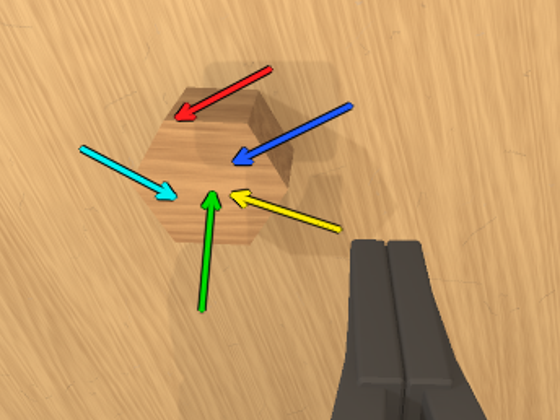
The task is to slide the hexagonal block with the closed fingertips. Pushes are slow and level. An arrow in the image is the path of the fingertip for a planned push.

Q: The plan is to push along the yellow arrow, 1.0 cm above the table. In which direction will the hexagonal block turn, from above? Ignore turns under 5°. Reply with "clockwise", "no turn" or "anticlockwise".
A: clockwise
